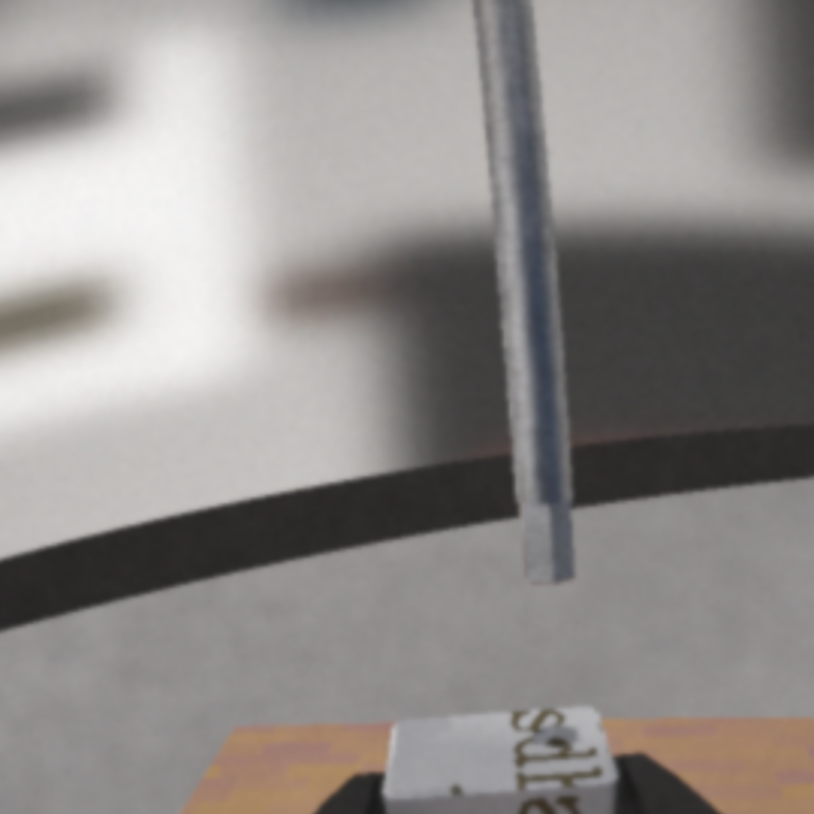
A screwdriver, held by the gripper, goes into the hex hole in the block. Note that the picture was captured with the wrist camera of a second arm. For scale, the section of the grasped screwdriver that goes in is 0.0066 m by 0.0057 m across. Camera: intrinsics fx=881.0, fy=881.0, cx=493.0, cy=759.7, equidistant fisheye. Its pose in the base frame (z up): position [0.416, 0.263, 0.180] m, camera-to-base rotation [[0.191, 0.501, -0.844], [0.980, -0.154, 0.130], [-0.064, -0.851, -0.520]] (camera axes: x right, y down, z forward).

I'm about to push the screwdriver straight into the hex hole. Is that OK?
Not yet. Roll the screwdriver 4 deg clockwise, as seen from its back end. Then push it straight in.

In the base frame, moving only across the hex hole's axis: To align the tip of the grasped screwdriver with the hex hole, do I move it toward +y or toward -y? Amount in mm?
0 mm

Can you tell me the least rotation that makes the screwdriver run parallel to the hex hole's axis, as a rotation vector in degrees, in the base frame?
[-1, 1, 0]

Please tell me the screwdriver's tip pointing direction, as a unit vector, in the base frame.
[0.05, 0.01, -1.00]
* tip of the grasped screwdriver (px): (549, 578)
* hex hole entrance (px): (556, 736)
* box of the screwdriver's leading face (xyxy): [525, 571, 574, 586]
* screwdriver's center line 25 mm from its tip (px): (535, 373)
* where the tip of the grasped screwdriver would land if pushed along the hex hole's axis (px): (556, 736)
